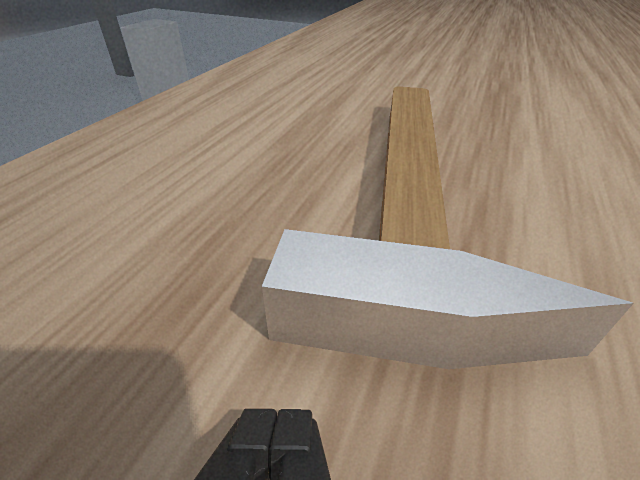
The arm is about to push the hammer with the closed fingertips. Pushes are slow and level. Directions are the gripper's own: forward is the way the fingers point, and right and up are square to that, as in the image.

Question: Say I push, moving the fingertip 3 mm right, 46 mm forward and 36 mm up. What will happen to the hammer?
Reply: It slides, and turns clockwise by about 35° (seen from above).
